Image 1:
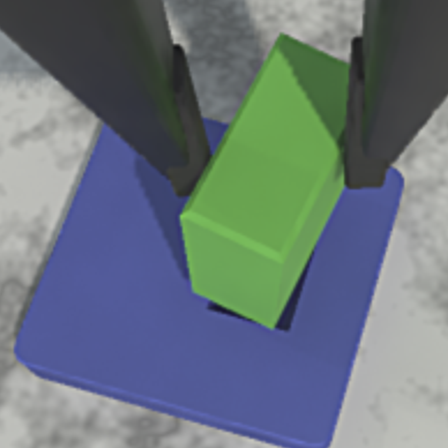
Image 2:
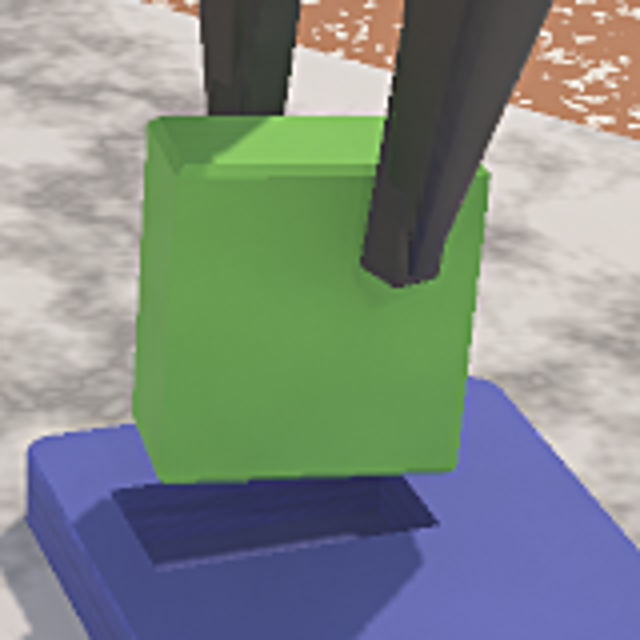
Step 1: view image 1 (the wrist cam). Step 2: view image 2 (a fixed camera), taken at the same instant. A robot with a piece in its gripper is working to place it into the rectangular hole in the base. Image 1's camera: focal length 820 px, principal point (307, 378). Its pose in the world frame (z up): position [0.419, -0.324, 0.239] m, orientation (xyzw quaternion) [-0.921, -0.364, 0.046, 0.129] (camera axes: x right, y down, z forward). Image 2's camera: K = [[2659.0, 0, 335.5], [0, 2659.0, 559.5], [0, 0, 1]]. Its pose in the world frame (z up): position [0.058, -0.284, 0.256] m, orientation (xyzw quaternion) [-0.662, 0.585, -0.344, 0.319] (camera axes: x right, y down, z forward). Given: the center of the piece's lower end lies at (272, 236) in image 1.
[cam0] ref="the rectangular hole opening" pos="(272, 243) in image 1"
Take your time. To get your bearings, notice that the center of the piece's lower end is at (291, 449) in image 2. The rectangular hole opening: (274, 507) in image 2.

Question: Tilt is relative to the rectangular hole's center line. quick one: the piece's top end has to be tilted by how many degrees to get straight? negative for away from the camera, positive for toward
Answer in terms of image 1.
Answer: -3.8°
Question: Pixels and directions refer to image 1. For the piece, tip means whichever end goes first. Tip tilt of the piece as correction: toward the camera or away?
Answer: As correction, the tip should be tilted 3.8° toward the camera.
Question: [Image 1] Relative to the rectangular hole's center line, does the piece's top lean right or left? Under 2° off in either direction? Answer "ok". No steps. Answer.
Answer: Right
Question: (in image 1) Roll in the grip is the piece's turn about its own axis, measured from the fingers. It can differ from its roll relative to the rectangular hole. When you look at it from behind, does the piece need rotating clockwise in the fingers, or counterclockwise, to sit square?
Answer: counterclockwise
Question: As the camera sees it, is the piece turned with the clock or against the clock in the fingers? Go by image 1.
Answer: with
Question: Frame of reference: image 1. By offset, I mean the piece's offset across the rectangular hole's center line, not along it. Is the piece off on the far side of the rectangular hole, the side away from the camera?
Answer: No
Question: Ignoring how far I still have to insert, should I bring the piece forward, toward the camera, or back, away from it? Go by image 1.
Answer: I should bring it back.
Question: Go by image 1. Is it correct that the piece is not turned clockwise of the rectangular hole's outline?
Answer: No
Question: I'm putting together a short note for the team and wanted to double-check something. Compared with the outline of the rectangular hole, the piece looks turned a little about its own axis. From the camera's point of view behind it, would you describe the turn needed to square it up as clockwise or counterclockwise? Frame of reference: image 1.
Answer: Counterclockwise
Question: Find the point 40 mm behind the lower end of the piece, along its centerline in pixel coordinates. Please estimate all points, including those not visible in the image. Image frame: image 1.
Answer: (281, 150)
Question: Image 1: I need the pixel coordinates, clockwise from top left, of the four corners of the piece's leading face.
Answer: (273, 152), (340, 183), (270, 324), (200, 290)
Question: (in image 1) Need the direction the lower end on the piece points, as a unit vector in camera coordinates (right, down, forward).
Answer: [-0.08, 0.21, 0.97]
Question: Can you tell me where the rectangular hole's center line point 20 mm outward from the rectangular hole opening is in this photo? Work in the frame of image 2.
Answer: (285, 379)
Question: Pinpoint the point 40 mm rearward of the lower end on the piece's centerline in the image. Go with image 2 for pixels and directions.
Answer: (316, 165)
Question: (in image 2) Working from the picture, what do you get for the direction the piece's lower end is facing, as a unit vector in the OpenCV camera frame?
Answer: [-0.08, 0.87, 0.48]
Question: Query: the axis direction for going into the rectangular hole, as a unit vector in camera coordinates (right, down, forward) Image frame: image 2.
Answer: [-0.08, 0.82, 0.56]
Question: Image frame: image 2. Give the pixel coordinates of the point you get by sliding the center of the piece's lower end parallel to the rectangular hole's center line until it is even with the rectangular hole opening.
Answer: (287, 502)
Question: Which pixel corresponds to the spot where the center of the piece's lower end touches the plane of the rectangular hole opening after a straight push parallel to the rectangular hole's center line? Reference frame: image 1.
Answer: (273, 251)
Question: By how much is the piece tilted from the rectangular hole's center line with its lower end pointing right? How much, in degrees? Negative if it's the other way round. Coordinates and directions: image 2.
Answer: 0.0
